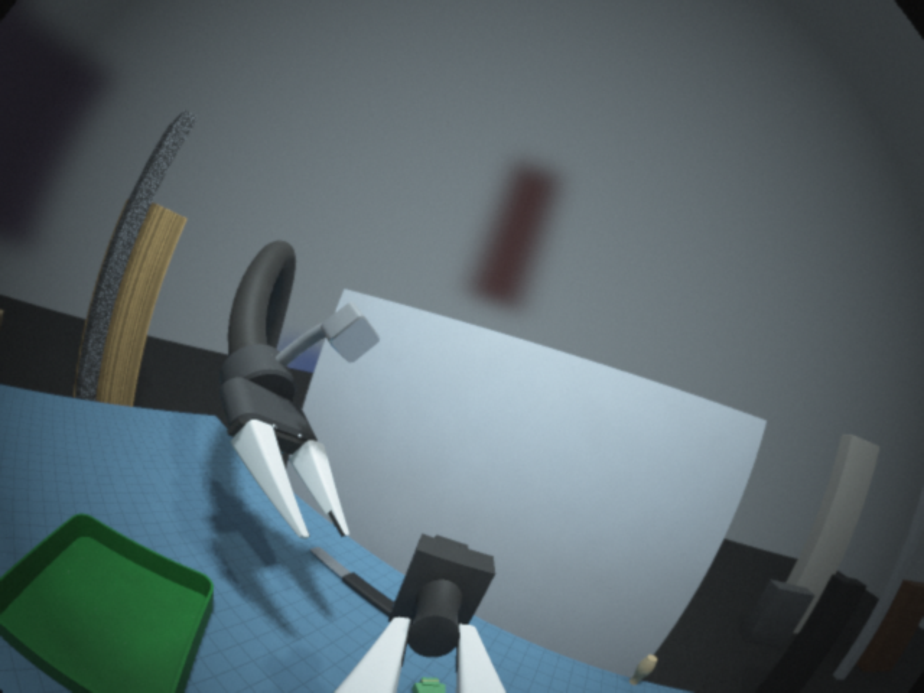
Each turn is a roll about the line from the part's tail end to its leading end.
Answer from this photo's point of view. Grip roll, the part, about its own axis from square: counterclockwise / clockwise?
Clockwise

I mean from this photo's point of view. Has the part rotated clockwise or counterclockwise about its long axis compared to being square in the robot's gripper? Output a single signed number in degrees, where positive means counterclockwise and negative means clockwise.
-14

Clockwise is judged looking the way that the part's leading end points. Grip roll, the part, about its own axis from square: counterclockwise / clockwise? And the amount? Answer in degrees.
Clockwise, 14°

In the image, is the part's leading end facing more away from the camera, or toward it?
Away

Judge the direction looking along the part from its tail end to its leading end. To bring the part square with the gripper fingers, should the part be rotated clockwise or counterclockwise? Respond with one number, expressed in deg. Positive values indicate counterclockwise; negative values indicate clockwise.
+14
